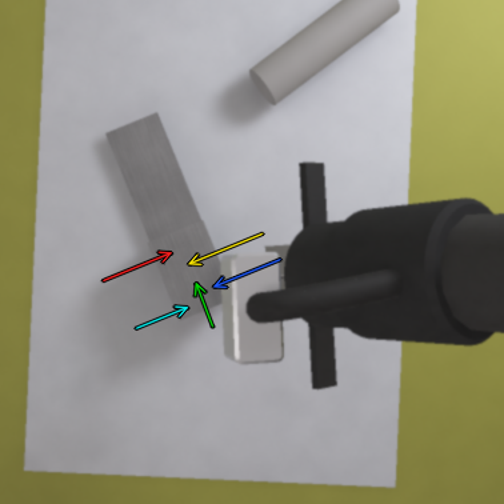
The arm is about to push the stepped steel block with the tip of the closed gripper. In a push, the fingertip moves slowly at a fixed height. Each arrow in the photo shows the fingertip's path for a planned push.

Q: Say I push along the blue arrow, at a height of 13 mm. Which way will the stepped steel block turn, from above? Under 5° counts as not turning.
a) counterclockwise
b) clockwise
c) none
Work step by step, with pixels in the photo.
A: The push goes from [280, 259] to [214, 286].
In the photo, it goes mostly left.
The center of mass is at [182, 247].
The push's line passes below the center of mass.
Pushing left, below the center of mass, turns it clockwise.
Answer: b
